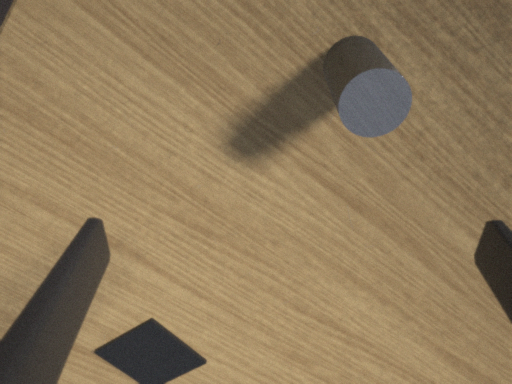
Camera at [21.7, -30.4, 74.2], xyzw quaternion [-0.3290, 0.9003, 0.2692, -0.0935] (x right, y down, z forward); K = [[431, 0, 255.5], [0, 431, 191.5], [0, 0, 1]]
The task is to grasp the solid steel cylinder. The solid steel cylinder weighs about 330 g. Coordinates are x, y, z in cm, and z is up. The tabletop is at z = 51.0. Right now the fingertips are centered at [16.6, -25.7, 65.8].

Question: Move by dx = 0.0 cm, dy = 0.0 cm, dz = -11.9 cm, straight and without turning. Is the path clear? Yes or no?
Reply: No

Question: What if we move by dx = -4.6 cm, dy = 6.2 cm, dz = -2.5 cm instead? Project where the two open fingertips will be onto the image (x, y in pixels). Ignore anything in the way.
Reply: [149, 349] and [385, 350]

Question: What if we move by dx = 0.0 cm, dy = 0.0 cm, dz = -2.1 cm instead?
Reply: [128, 190] and [448, 192]

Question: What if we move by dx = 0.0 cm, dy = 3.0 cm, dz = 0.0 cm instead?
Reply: [53, 300] and [386, 303]

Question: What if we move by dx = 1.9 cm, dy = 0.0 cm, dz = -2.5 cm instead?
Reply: [74, 147] and [402, 149]
